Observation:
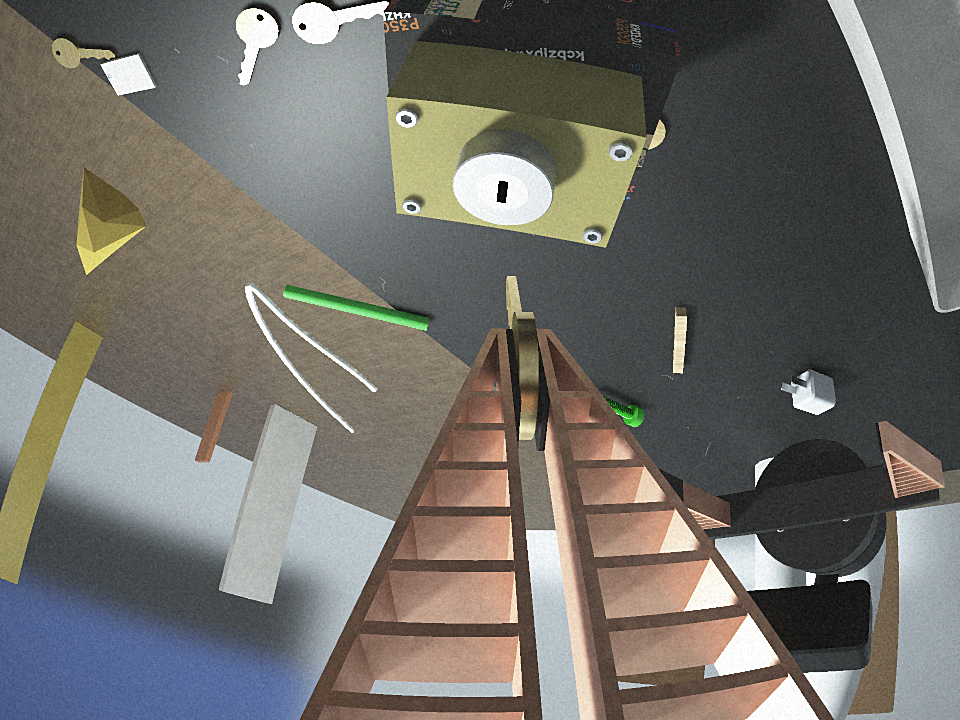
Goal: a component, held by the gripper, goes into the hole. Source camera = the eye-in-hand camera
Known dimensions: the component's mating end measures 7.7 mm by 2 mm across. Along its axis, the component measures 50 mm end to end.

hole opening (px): (502, 192)
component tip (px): (510, 286)
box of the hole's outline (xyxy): [496, 180, 508, 203]
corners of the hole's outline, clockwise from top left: (498, 180), (508, 181), (505, 203), (496, 201)
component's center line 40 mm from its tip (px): (523, 380)
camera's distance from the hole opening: 14.6 cm
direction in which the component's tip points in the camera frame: [-0.01, -0.54, 0.84]
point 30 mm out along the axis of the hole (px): (484, 281)
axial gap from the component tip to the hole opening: 27.6 mm
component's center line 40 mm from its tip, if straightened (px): (483, 444)
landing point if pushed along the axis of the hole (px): (523, 204)
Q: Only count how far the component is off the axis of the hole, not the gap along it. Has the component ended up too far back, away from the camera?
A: Yes
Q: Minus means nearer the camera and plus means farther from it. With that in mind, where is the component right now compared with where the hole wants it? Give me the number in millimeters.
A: +3.1 mm
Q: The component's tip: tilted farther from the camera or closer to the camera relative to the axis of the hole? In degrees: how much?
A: farther, 31°
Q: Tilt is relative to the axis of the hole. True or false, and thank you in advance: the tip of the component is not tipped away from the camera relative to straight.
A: False
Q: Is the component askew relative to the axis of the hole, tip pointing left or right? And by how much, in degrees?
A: left, 6°
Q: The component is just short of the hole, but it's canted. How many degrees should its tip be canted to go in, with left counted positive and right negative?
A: -6°
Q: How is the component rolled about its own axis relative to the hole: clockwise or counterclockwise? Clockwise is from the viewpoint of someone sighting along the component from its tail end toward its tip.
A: counterclockwise
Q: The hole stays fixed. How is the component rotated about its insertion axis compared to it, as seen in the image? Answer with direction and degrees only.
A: counterclockwise 5 degrees
